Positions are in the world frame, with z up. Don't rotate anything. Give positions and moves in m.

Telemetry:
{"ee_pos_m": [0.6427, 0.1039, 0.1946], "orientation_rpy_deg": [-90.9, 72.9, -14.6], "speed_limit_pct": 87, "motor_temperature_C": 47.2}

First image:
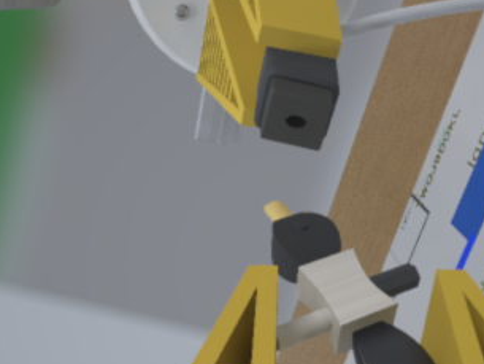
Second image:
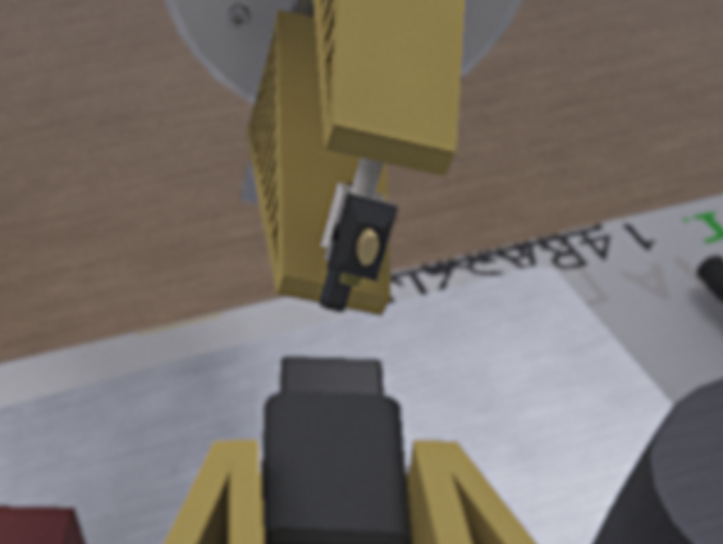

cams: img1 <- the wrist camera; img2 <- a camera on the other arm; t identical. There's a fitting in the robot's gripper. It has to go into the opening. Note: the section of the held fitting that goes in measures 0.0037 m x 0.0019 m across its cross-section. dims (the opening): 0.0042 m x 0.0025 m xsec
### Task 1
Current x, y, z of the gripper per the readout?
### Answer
[0.6427, 0.1039, 0.1946]
